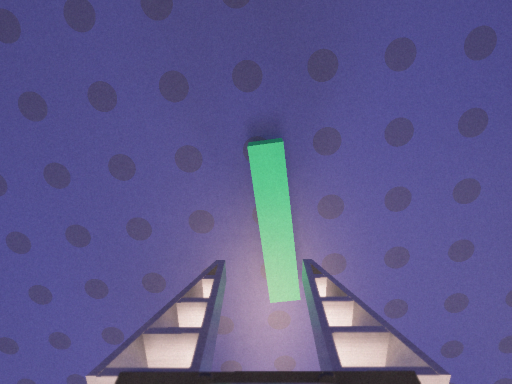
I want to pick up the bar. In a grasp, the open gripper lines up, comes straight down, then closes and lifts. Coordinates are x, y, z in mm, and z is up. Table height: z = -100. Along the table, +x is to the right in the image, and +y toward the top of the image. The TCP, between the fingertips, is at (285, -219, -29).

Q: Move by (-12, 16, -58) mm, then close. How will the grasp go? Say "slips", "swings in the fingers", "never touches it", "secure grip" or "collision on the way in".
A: collision on the way in
